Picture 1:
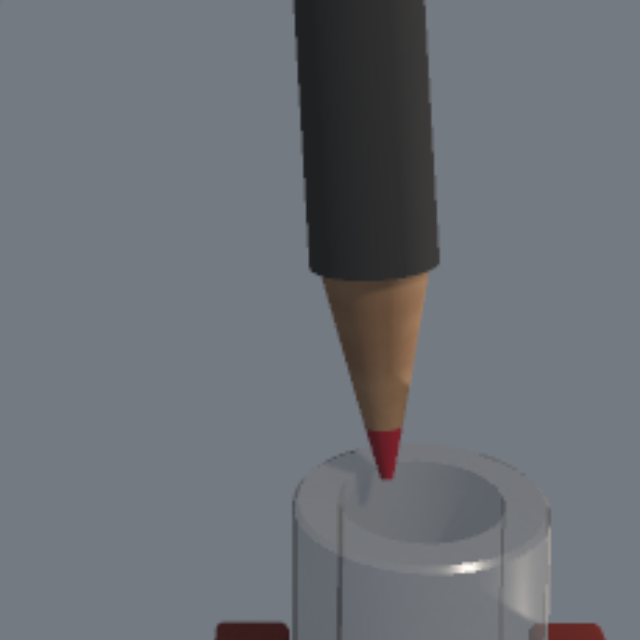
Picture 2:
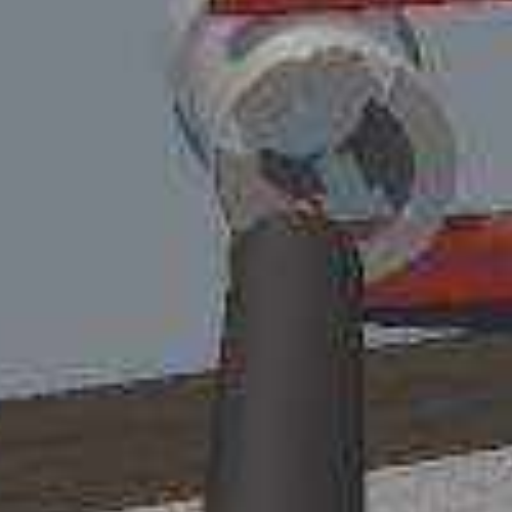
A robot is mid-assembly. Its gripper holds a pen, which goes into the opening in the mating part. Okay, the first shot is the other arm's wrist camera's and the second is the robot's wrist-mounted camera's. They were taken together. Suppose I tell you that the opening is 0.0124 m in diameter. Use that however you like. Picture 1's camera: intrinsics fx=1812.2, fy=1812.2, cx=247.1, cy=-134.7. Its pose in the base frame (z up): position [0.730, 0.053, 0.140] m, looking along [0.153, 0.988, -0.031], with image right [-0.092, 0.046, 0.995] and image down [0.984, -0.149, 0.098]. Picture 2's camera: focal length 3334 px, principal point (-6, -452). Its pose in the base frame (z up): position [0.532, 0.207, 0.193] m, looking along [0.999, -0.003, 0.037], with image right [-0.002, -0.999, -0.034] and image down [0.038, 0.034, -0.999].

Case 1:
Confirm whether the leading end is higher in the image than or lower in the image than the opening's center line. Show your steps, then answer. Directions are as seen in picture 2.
Leading end at (300, 202), opening at (336, 168)
Gap along the axis ≈ 0.2 mm
Pushed straight in, it lands at (299, 201)
Its miss has a component of 32.4 px down in the image
Scale that way ≈ 12.5 px/mm
Offset = 32.4 / 12.5 = 2.6 mm
Answer: lower
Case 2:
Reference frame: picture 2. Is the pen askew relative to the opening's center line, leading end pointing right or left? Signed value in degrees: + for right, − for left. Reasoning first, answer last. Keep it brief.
Leading end at (300, 202)
50 mm back along its center line: (286, 448)
If it were straight, that would be at (375, 396)
The difference has a component of 87.5 px left
At about 15.58 px/mm, that's 87.5 / 15.58 = 5.6 mm
Its tail end leans asin(5.6 / 50) = 6° that way, so its leading end points right
Answer: 6
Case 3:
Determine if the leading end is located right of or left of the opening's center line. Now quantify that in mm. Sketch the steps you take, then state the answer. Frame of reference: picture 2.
Leading end at (300, 202), opening at (336, 168)
Gap along the axis ≈ 0.2 mm
Pushed straight in, it lands at (299, 201)
Its miss has a component of 36.4 px left
Scale that way ≈ 12.64 px/mm
Offset = 36.4 / 12.64 = 2.9 mm
Answer: left, 2.9 mm
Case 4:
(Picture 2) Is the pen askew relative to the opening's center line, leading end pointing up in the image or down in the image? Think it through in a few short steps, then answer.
Leading end at (300, 202)
50 mm back along its center line: (286, 448)
If it were straight, that would be at (375, 396)
The difference has a component of 54.2 px down in the image
At about 15.35 px/mm, that's 54.2 / 15.35 = 3.5 mm
Its tail end leans asin(3.5 / 50) = 4° that way, so its leading end points up in the image
Answer: up
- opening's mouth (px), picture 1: (421, 500)
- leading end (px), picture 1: (386, 477)
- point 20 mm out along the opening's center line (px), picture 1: (425, 245)
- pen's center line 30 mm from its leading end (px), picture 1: (364, 88)
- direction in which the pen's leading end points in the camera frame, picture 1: [0.06, 1.00, 0.03]
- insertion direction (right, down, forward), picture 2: [-0.01, -0.05, 1.00]
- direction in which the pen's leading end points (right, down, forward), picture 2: [0.11, -0.12, 0.99]
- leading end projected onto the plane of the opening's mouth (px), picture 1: (386, 480)
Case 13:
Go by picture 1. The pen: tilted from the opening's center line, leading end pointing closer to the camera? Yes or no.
yes
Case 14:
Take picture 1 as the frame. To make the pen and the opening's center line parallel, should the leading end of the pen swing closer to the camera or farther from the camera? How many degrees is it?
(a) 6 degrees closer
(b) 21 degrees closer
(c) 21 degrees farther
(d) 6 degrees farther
d
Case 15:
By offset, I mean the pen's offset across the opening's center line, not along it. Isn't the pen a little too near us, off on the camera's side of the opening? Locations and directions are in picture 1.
No
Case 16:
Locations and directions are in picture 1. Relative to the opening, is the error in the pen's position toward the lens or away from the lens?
Away from the lens
